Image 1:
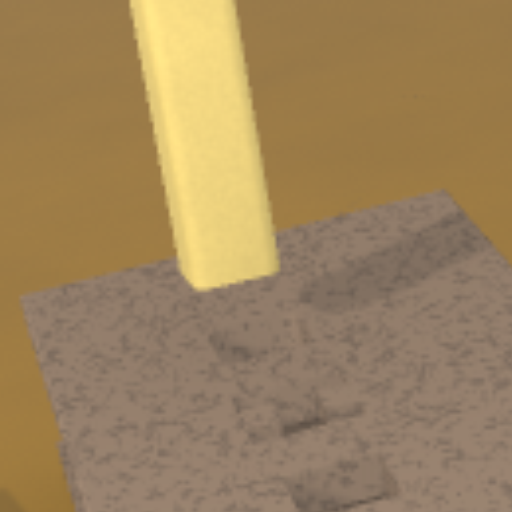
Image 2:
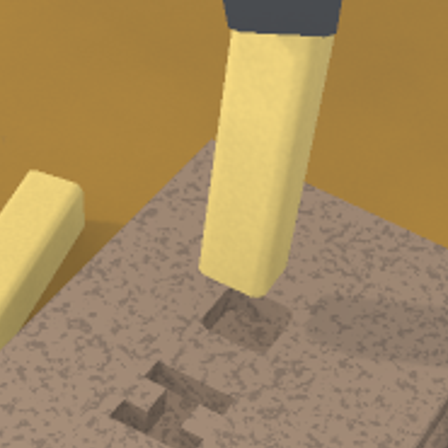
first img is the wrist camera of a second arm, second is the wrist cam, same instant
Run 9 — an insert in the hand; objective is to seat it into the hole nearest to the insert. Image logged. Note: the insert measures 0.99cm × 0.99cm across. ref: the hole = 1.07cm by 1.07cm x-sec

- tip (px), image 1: (229, 269)
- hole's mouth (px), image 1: (259, 337)
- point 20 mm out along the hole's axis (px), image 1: (224, 170)
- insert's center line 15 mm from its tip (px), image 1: (206, 138)
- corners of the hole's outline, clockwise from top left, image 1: (205, 332), (295, 309), (315, 342), (222, 366)
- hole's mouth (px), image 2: (248, 318)
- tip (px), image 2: (243, 265)
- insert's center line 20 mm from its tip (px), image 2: (265, 140)
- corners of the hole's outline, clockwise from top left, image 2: (233, 281), (298, 312), (263, 356), (196, 324)
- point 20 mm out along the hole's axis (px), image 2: (261, 204)
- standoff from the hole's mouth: 8.6 mm
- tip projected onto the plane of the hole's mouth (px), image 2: (238, 312)
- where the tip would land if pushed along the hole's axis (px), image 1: (244, 340)
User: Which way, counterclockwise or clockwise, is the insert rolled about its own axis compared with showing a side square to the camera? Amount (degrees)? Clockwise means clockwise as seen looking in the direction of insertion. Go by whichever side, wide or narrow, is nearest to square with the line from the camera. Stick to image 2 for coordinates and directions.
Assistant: clockwise, 19°
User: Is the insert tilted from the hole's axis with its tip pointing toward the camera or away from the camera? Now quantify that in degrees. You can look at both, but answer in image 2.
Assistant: toward, 2°
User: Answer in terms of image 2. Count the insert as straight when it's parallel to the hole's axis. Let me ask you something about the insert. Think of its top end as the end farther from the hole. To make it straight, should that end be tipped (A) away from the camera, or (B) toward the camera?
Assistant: B
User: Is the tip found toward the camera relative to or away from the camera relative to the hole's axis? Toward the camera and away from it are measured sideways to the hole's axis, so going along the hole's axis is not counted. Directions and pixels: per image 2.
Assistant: away
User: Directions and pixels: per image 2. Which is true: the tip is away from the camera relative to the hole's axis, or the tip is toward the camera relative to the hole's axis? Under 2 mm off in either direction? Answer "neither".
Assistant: neither
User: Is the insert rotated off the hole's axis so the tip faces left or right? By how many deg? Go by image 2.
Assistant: left, 3°
